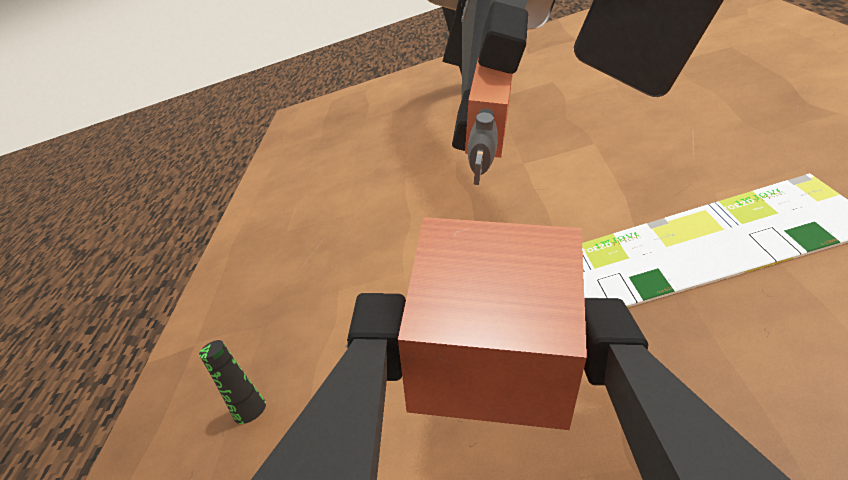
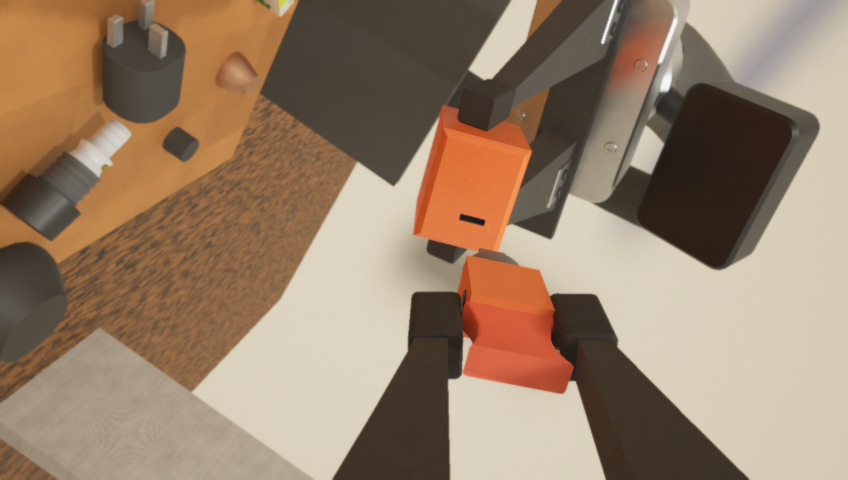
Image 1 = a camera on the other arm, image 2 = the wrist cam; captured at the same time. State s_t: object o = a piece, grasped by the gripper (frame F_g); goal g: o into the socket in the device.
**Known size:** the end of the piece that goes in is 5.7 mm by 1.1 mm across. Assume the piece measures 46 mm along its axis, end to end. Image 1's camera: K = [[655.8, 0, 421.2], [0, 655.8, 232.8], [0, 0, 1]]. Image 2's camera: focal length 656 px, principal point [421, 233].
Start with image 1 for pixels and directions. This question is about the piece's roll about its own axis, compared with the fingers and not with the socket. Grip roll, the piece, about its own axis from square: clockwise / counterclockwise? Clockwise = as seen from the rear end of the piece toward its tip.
Clockwise
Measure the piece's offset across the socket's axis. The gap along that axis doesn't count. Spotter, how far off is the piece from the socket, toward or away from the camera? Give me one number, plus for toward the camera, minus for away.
+3.5 mm
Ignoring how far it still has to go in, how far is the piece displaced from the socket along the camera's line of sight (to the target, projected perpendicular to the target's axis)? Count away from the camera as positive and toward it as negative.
-3.5 mm
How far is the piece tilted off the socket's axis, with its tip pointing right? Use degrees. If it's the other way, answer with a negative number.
-2
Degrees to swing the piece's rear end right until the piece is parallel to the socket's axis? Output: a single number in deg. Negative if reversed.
-2
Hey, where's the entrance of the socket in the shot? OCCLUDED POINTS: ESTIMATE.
[469, 248]
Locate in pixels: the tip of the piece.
[477, 174]
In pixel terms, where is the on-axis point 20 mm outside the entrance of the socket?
[478, 178]
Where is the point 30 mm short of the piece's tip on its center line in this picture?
[492, 91]
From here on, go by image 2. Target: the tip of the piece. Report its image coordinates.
[491, 252]
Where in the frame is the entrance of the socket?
[472, 219]
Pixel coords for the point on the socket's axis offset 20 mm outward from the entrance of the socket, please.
[476, 253]
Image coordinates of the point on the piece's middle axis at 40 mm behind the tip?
[512, 347]
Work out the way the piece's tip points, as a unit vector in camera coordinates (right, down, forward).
[0.02, -0.34, 0.94]
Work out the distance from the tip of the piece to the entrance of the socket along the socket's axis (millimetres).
16.9 mm
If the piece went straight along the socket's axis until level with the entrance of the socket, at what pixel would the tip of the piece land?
[486, 224]
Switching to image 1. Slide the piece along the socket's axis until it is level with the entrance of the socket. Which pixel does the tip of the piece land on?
[469, 234]
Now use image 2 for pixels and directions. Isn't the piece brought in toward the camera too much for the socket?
No
